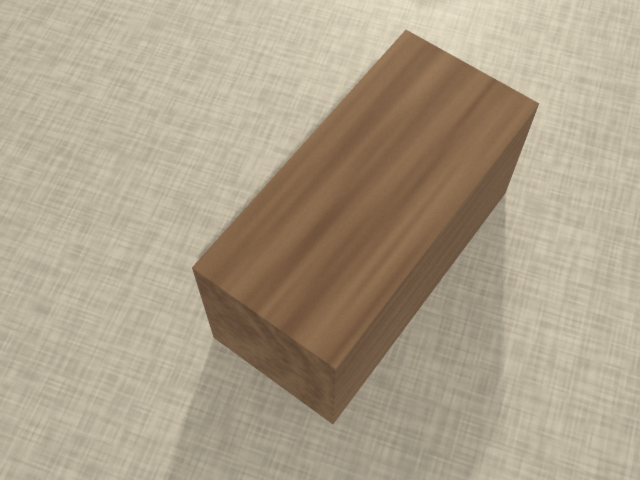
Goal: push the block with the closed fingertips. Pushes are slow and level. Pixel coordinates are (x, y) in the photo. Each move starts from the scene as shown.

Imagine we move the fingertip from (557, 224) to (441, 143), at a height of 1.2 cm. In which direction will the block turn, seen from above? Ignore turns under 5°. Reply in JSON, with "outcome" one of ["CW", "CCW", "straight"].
{"outcome": "CCW"}

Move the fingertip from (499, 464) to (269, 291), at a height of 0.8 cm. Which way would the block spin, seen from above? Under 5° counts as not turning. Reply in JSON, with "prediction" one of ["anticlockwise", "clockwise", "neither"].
{"prediction": "clockwise"}

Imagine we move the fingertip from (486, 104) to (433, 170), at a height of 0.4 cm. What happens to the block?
It slides along with almost no turn.

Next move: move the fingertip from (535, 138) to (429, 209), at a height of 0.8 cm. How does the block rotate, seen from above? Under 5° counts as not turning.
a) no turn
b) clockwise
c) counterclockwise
a

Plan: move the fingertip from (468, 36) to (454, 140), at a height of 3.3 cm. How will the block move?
It slides, and turns clockwise by about 10° (seen from above).

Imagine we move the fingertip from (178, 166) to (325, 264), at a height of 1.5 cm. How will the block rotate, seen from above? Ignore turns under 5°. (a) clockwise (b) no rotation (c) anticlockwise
c

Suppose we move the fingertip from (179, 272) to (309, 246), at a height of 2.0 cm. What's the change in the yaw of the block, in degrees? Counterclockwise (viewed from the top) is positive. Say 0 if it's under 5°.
14

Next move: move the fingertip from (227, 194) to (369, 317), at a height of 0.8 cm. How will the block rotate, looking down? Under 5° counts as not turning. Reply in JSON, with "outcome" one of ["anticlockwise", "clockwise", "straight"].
{"outcome": "anticlockwise"}

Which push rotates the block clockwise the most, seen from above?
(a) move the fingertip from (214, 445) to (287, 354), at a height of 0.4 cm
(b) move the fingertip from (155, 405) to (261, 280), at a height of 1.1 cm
(b)
